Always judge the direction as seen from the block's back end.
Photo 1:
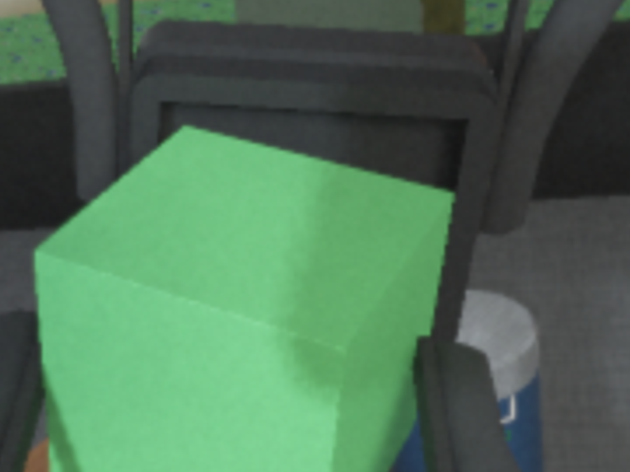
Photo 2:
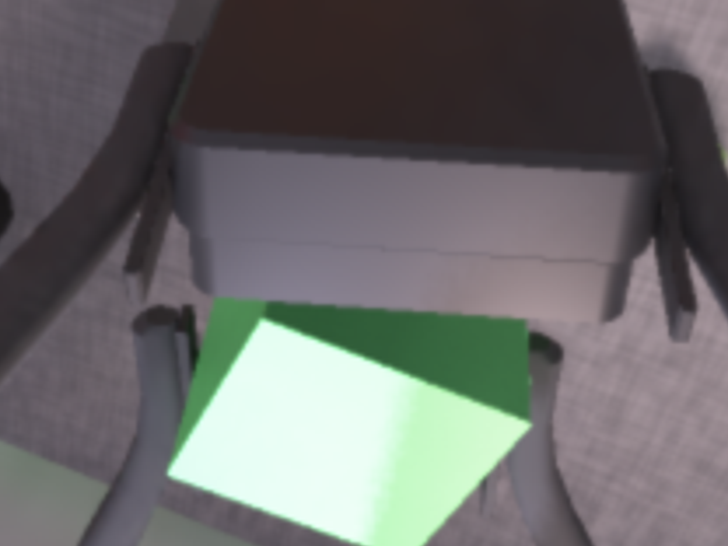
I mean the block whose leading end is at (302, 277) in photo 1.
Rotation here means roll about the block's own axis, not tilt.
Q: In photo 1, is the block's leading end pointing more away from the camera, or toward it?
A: away

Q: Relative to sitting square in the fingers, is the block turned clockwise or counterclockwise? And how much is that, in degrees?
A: counterclockwise, 1 degree
